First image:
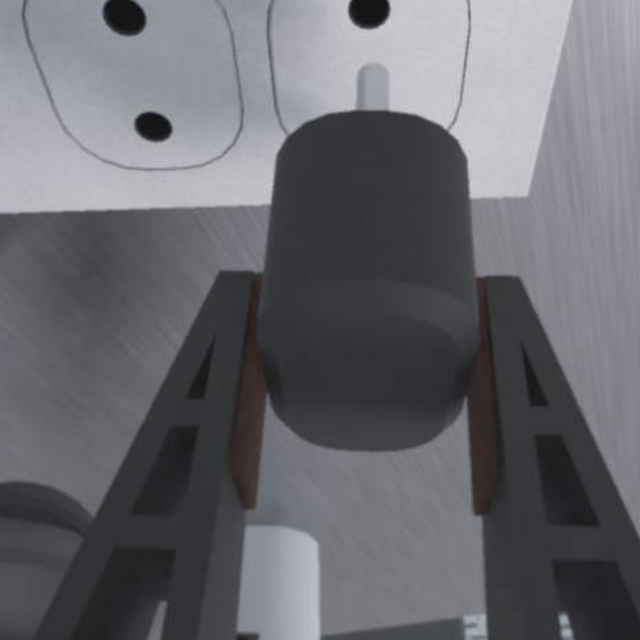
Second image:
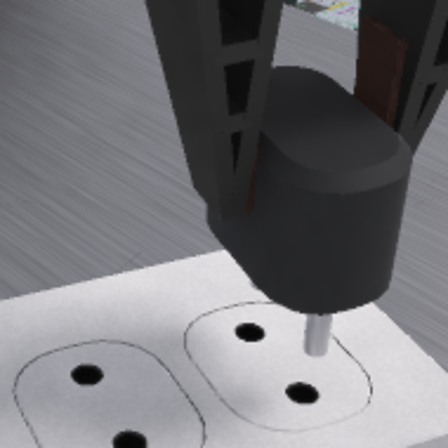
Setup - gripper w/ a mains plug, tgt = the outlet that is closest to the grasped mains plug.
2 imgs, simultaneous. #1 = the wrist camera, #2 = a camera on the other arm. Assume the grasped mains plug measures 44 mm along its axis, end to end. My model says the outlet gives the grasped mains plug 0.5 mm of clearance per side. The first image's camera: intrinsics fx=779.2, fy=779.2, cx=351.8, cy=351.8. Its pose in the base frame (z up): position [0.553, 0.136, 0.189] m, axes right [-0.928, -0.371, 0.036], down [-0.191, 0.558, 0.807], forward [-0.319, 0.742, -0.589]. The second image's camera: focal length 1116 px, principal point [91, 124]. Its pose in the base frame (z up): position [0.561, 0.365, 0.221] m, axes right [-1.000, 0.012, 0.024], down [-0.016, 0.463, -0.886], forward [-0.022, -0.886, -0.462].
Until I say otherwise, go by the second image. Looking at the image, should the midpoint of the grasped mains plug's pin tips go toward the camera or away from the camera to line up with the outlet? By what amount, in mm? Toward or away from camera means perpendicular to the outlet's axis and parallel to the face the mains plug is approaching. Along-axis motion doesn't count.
away, 1 mm
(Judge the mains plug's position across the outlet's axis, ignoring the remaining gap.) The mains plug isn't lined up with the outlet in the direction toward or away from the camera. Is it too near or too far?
Too near
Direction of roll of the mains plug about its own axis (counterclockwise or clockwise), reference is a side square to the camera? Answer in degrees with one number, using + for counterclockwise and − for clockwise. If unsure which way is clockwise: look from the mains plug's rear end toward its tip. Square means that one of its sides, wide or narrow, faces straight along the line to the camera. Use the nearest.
36
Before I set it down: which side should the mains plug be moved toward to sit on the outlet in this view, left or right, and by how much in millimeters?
Left, 1 millimeter
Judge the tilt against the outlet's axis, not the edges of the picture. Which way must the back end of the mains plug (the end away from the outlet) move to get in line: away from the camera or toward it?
Away from the camera
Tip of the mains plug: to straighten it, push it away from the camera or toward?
Toward
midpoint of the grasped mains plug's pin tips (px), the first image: [372, 128]
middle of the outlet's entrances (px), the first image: [368, 68]
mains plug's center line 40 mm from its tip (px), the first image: [367, 365]
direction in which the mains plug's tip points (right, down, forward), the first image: [0.03, -0.85, 0.53]
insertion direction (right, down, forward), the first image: [-0.04, -0.81, 0.59]
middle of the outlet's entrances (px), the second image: [275, 361]
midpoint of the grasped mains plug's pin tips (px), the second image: [286, 316]
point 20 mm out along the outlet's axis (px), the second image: [286, 274]
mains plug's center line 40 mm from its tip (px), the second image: [308, 134]
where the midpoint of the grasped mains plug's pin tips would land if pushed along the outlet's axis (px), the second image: [280, 367]
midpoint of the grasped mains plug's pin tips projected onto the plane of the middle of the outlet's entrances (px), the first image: [368, 79]
